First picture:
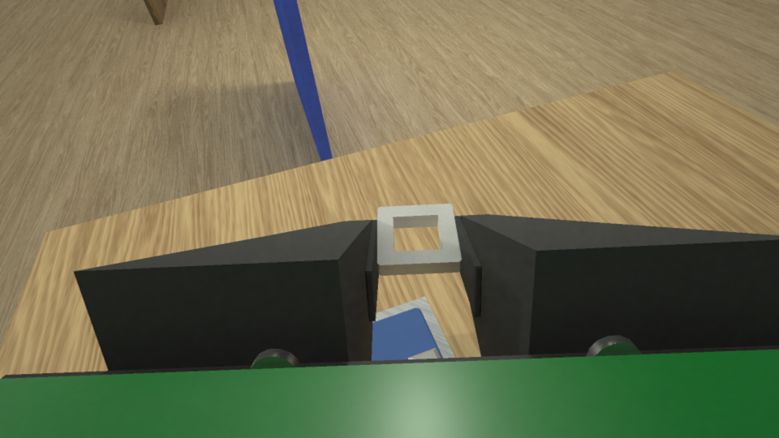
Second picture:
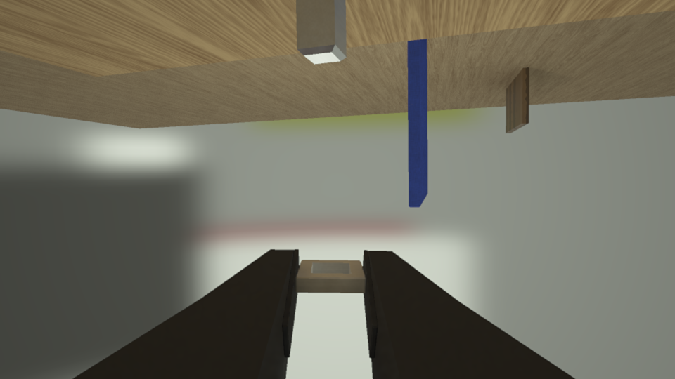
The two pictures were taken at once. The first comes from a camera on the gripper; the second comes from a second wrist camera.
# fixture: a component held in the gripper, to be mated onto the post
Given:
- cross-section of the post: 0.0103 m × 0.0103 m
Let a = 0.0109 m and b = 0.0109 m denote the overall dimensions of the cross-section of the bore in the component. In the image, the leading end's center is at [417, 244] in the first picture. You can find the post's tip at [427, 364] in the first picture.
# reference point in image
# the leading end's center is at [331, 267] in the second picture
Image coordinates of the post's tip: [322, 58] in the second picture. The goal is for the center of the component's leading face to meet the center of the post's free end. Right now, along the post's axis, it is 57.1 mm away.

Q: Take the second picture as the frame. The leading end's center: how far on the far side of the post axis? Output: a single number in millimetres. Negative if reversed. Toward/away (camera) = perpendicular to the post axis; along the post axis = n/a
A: 3.4
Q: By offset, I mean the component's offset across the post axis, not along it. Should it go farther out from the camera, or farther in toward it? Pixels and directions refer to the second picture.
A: Farther in toward the camera, 3.4 mm.
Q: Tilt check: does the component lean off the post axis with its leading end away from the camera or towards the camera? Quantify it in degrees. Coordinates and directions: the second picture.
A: 1 deg towards
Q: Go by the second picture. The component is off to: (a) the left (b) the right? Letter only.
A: b
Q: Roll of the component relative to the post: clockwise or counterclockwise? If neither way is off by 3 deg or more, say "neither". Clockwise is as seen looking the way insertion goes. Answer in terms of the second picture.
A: Clockwise
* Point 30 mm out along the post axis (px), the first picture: [425, 316]
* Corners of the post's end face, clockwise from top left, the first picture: [412, 358], [433, 350], [443, 371], [421, 379]
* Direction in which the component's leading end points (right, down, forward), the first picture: [0.05, 0.70, 0.71]
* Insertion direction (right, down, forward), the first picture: [0.08, 0.69, 0.71]
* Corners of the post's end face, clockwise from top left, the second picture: [303, 55], [331, 52], [340, 61], [314, 64]
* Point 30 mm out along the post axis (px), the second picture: [324, 171]
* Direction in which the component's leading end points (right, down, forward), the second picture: [0.02, -1.00, -0.05]
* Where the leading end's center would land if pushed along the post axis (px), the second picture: [327, 62]
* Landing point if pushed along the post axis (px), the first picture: [423, 354]
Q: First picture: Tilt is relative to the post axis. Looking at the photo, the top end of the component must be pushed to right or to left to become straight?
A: left
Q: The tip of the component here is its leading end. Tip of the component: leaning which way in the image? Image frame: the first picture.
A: Left
